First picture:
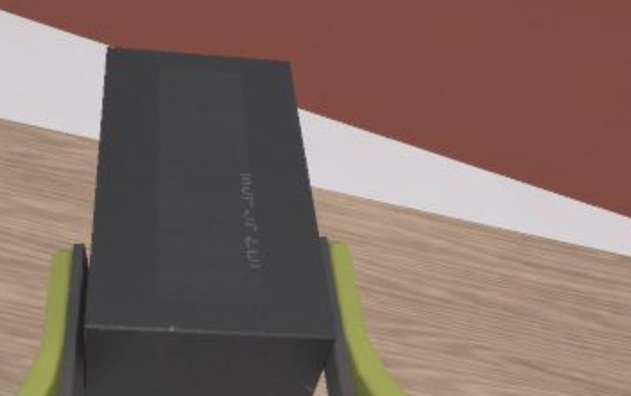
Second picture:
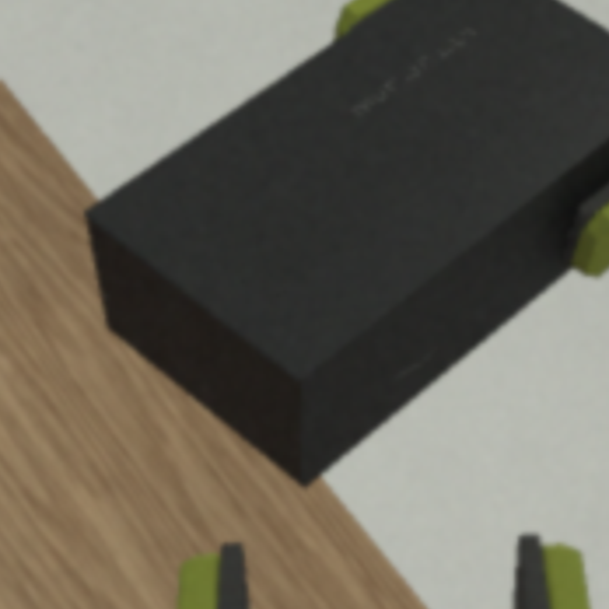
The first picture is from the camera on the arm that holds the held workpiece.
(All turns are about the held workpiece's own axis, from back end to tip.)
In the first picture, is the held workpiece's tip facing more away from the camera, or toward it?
away

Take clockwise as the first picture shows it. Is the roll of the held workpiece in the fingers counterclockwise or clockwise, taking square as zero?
clockwise
